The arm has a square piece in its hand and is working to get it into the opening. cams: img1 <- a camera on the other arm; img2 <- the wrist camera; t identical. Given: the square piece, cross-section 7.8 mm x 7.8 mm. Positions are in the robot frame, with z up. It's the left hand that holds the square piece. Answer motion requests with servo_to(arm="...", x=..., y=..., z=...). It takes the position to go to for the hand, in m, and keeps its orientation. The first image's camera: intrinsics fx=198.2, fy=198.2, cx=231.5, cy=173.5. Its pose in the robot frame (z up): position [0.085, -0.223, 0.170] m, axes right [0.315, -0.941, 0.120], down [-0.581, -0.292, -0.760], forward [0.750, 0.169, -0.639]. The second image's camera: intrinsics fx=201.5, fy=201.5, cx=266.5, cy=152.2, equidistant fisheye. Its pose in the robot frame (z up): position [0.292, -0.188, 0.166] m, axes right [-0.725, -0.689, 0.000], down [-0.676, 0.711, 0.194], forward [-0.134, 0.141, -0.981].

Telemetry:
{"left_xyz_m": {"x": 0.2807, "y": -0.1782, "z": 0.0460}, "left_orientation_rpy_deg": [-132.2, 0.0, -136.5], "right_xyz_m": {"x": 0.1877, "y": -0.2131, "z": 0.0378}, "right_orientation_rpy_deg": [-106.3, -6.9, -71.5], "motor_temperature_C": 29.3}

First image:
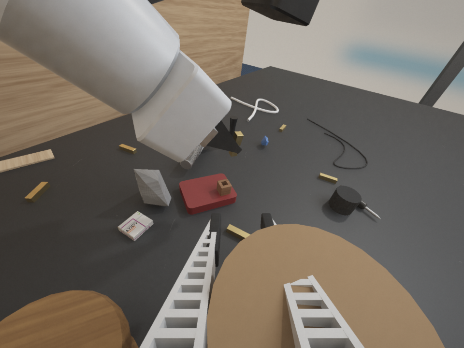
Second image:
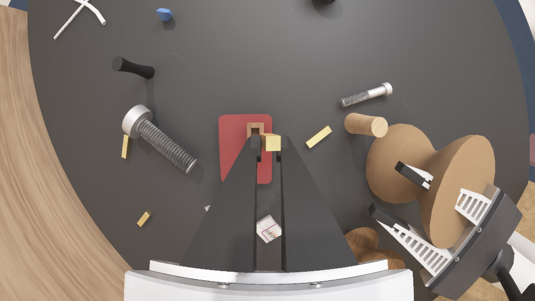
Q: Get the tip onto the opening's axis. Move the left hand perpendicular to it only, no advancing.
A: servo_to(arm="left", x=0.2877, y=-0.1709, z=0.0460)
